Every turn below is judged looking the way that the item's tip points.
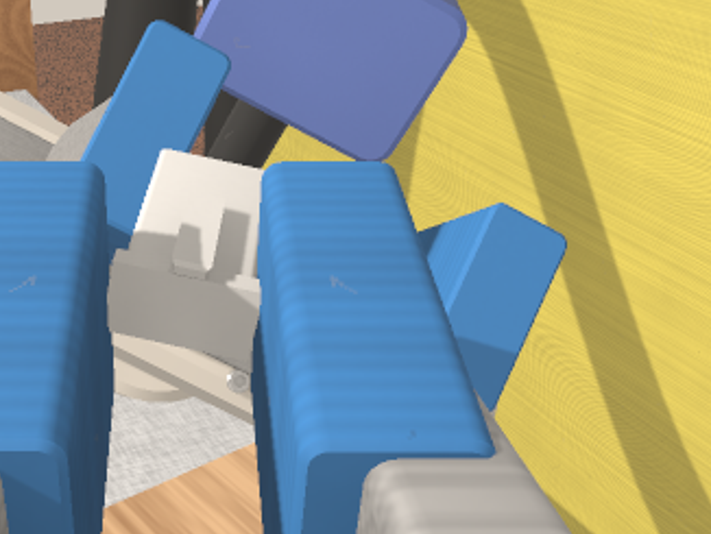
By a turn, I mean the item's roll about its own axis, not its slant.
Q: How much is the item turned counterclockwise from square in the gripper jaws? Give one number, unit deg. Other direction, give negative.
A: -10
